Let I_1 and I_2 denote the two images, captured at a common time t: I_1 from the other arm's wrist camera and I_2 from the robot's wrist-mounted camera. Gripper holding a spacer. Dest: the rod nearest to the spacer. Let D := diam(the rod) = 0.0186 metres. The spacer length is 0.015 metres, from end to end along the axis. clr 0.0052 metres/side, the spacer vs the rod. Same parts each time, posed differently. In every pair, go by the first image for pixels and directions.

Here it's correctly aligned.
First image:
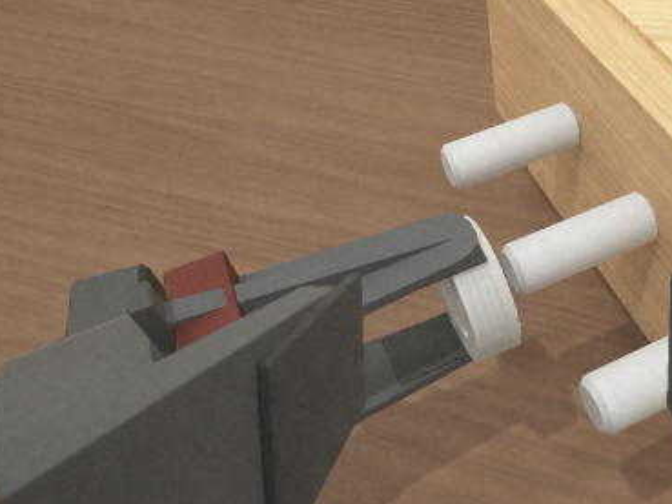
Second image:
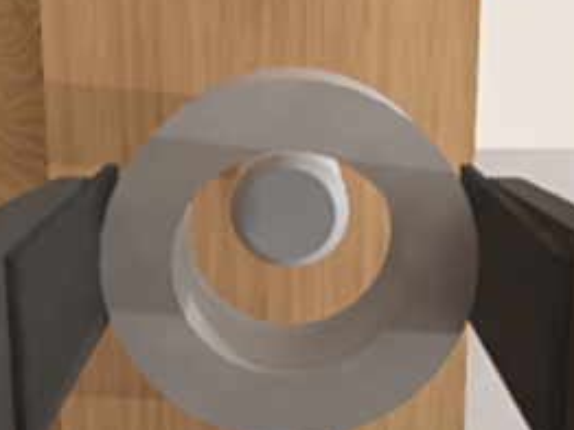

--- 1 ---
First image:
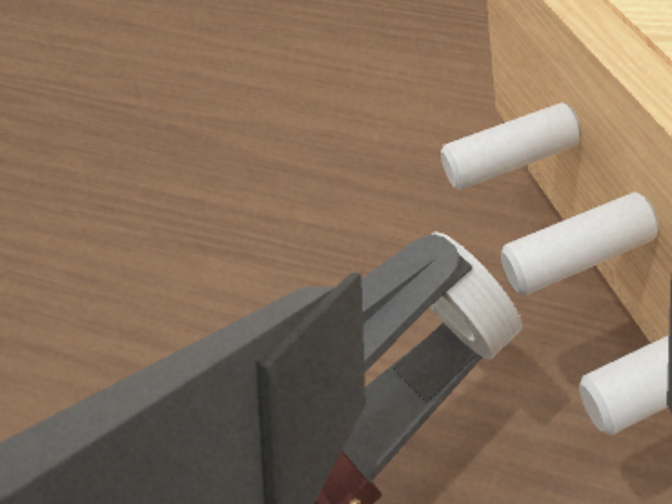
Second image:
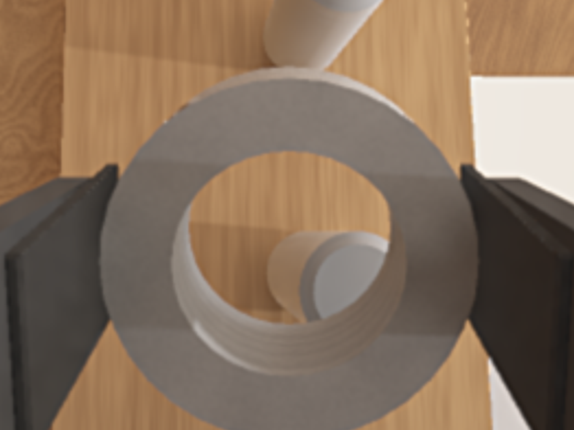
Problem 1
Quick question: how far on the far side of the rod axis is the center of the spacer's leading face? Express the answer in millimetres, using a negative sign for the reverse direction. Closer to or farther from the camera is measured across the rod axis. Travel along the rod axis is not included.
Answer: 15.6
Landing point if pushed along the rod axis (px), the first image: (499,272)

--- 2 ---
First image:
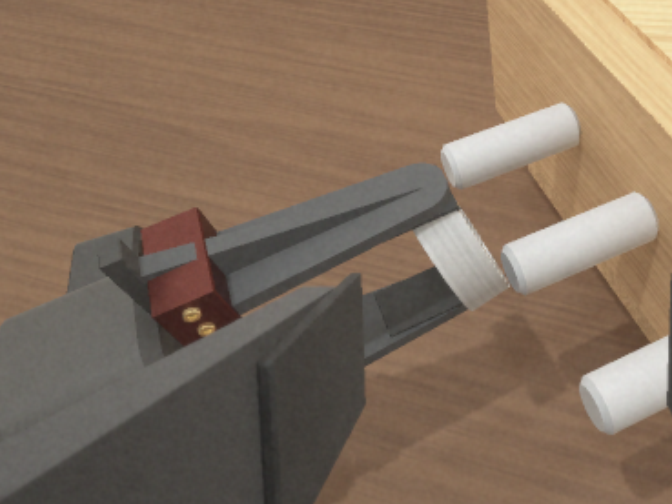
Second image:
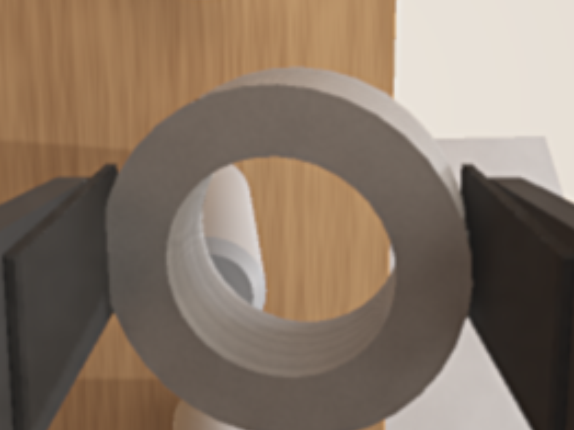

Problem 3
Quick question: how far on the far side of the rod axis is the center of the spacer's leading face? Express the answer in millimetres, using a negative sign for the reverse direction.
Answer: -3.0
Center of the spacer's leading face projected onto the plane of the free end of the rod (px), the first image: (490,220)

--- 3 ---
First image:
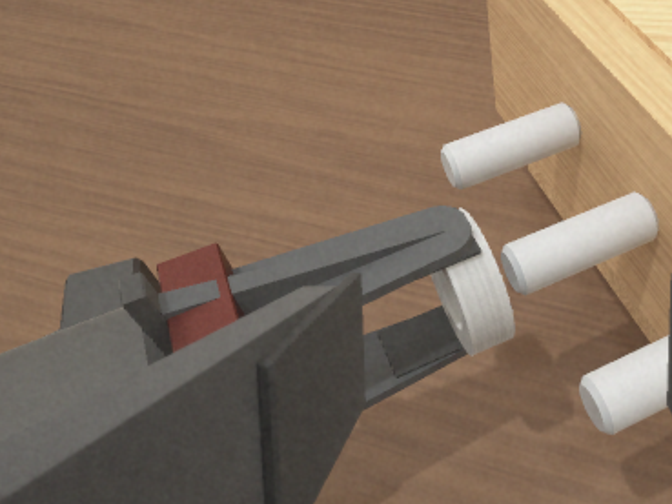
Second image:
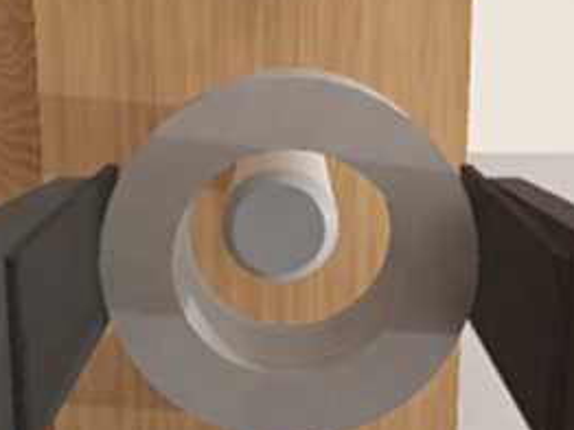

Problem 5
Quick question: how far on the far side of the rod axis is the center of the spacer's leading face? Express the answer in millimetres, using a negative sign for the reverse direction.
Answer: 0.1
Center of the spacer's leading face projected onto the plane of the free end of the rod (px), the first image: (506,264)

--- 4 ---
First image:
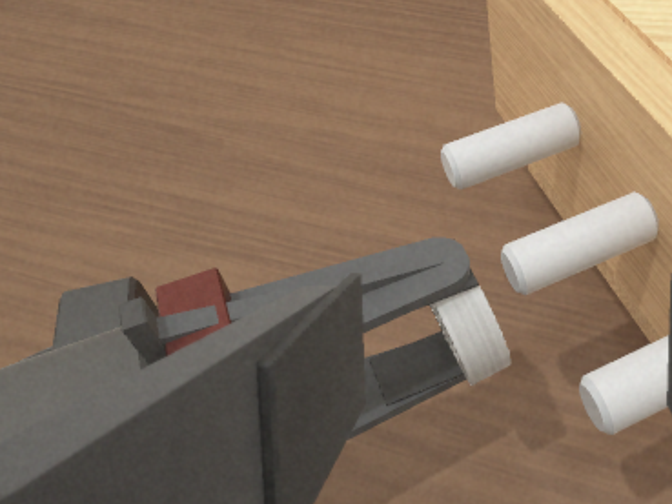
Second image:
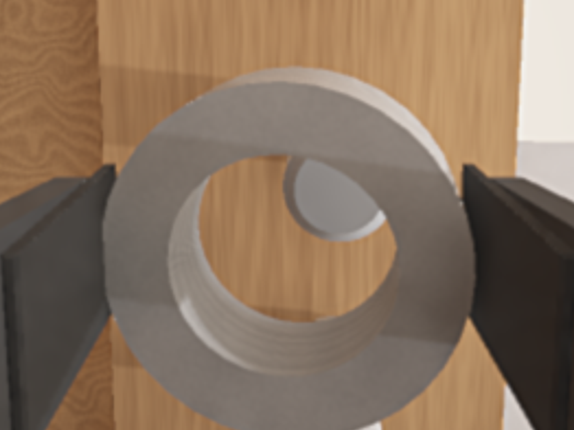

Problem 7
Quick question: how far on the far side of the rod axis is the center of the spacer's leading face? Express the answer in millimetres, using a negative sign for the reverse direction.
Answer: 4.2
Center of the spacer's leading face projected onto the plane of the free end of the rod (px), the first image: (513,287)

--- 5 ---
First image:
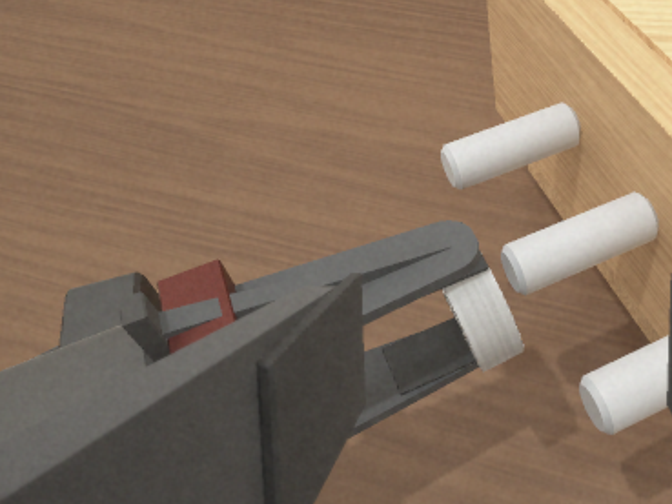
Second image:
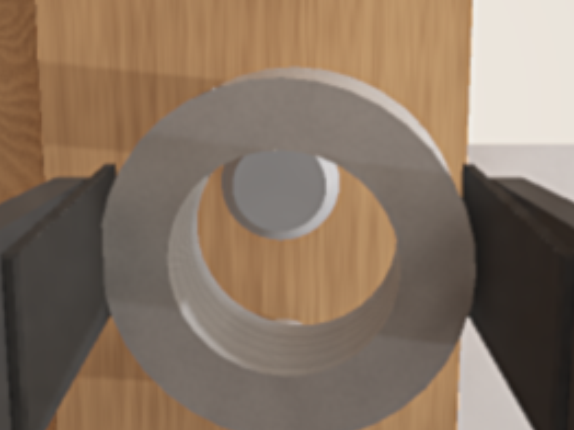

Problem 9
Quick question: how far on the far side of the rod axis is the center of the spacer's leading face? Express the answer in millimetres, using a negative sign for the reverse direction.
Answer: -4.2
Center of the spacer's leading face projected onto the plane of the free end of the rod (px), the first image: (514,277)
